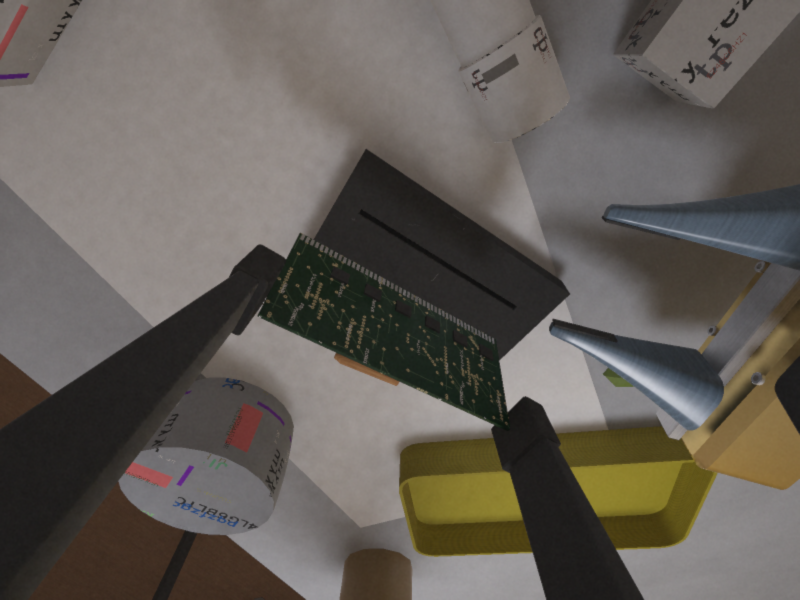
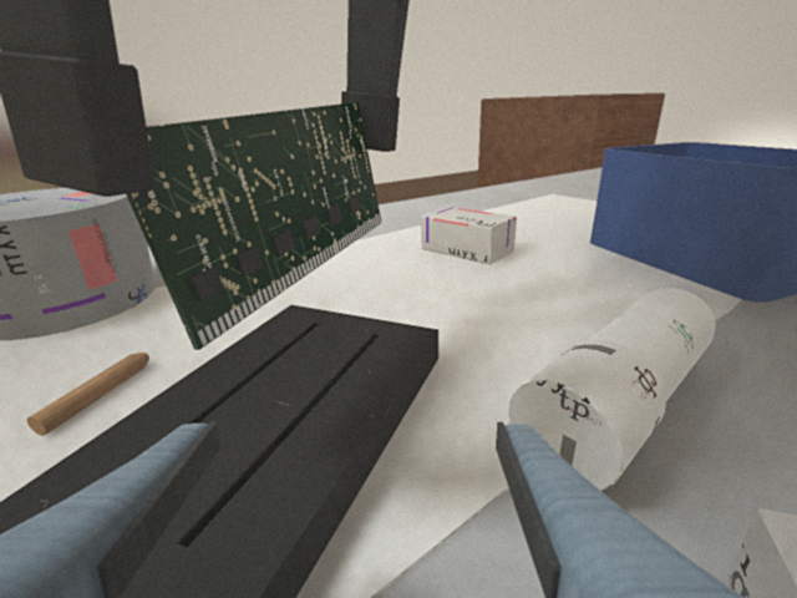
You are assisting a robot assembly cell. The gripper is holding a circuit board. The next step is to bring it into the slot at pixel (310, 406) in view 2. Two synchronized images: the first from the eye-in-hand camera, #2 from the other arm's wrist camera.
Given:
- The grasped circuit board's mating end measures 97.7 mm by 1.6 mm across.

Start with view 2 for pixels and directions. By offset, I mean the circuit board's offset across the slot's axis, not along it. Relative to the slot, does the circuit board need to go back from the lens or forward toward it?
Forward toward the lens, 17.7 mm.
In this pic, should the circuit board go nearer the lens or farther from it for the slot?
Nearer
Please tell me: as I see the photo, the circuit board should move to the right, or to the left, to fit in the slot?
To the left
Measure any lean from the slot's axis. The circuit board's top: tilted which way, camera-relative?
Away from the camera.
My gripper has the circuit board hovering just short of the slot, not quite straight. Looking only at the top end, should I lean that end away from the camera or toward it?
Toward the camera.
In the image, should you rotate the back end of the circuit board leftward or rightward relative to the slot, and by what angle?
Rightward, 7.8°
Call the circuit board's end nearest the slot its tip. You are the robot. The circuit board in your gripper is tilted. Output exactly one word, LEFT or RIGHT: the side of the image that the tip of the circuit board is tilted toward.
RIGHT
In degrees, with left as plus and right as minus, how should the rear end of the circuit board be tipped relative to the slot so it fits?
-7.8°
